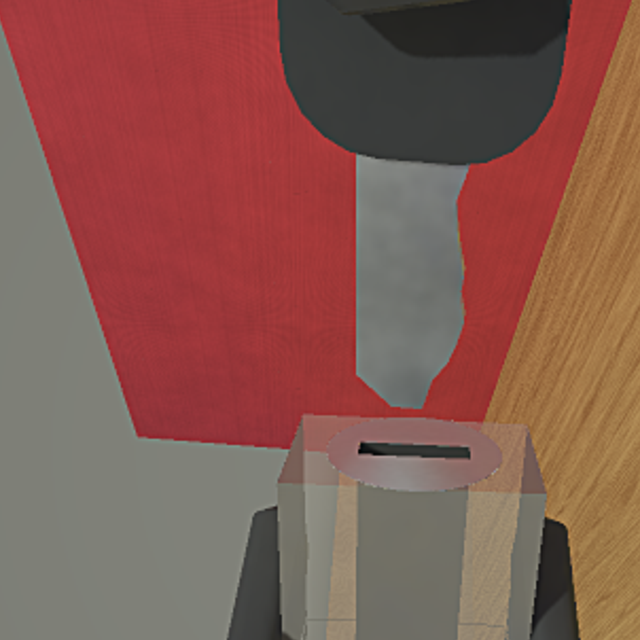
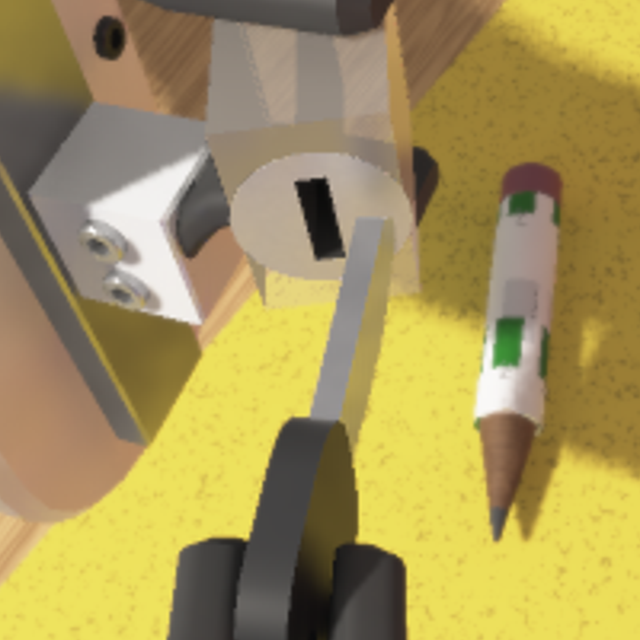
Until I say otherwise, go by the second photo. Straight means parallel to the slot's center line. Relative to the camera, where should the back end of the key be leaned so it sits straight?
Toward the camera
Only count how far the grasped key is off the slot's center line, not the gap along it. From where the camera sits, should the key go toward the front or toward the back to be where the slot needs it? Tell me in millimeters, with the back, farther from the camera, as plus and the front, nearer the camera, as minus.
+1.5 mm
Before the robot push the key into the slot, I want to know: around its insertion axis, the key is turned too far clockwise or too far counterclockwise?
Too far clockwise
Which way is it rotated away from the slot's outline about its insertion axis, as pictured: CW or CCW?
CW
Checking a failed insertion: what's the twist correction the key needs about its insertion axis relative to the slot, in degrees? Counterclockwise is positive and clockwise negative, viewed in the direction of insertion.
3°
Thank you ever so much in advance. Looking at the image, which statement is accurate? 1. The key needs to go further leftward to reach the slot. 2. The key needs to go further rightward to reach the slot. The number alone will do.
1
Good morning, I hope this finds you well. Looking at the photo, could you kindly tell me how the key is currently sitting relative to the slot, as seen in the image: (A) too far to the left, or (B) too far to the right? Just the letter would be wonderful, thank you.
B
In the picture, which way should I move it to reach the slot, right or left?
left
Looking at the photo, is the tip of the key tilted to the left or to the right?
To the right.
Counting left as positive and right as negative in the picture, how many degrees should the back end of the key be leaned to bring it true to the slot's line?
-11°
